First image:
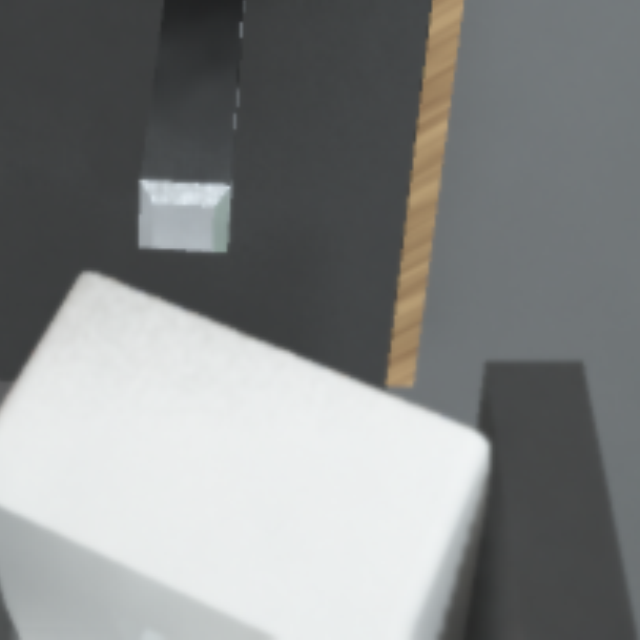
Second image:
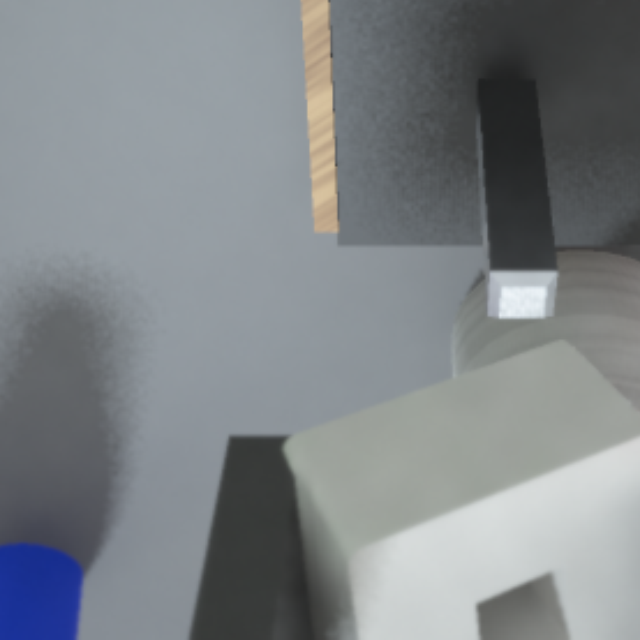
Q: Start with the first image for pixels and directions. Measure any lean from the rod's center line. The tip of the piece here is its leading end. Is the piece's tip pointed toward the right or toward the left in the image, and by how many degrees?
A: Toward the right, 23.0°

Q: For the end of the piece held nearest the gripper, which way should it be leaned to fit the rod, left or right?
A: right

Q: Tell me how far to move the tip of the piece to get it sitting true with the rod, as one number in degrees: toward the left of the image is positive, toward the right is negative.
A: 23.0°

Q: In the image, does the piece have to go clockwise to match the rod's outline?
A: Yes.

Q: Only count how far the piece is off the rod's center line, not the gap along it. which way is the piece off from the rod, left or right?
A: right

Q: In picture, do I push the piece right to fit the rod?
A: No

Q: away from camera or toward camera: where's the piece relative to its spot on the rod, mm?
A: toward camera, 1.9 mm

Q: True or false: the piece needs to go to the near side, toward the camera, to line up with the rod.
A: False

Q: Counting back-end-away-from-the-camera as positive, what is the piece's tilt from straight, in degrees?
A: 19.2 degrees

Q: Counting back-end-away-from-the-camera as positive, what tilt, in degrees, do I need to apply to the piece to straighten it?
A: -19.2 degrees

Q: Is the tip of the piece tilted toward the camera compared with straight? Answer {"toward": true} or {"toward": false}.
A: {"toward": true}
